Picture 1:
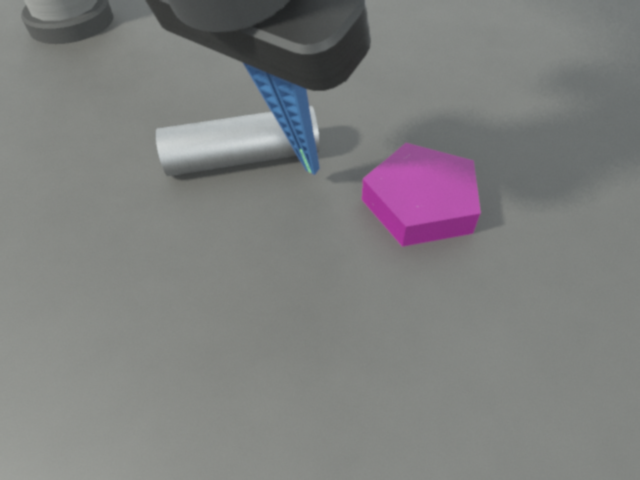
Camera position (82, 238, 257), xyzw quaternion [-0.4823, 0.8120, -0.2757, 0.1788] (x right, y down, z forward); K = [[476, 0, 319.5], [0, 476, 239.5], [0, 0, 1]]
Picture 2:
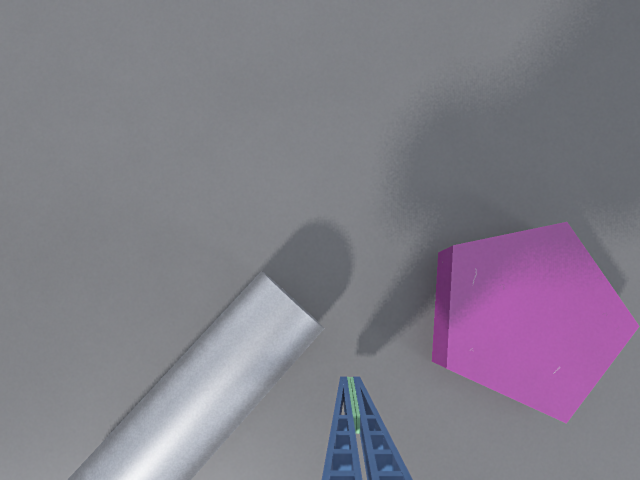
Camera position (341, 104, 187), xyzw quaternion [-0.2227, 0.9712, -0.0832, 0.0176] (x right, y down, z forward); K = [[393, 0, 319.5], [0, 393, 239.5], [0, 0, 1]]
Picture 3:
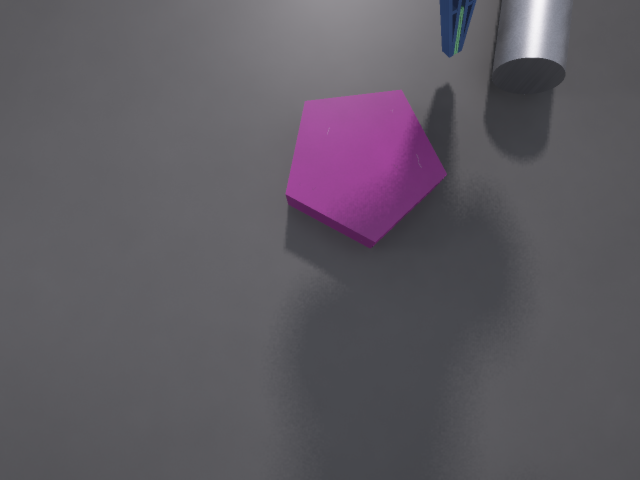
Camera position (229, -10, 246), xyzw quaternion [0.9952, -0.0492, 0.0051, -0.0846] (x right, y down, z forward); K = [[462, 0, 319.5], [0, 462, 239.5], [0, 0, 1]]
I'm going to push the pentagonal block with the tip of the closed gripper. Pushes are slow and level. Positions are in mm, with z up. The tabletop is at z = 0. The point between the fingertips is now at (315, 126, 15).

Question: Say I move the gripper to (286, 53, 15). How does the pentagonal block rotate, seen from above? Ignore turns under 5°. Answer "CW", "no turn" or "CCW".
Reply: CW

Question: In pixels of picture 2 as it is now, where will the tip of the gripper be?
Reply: (479, 258)
